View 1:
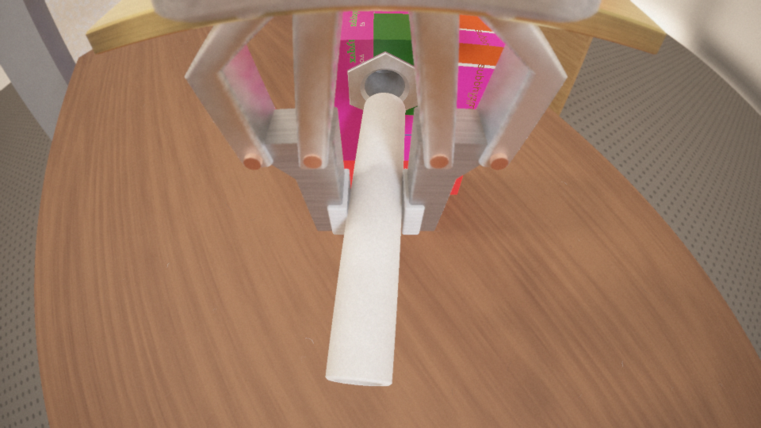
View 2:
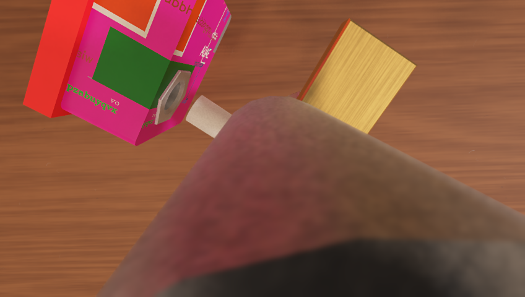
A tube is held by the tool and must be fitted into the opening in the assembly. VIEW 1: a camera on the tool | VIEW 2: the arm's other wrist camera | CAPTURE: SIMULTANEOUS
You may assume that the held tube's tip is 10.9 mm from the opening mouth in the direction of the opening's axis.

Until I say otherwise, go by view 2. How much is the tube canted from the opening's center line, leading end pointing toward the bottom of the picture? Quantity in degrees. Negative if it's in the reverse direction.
-4
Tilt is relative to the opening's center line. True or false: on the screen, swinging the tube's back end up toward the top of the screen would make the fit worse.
False
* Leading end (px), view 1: (384, 109)
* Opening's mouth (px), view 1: (384, 88)
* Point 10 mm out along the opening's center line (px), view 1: (385, 103)
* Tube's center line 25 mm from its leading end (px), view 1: (380, 154)
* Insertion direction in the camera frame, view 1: [0.00, -0.83, 0.55]
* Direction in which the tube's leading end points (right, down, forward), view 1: [0.08, -0.83, 0.55]
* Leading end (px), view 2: (194, 107)
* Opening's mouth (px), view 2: (174, 97)
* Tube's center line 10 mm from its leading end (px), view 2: (210, 118)
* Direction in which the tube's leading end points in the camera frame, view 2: [-0.83, -0.54, -0.16]
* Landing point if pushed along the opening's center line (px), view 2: (176, 97)
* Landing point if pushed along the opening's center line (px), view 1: (384, 93)
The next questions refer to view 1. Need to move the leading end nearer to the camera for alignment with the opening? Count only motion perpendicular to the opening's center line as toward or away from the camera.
Yes
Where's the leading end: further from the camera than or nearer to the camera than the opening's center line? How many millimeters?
2.3 mm further
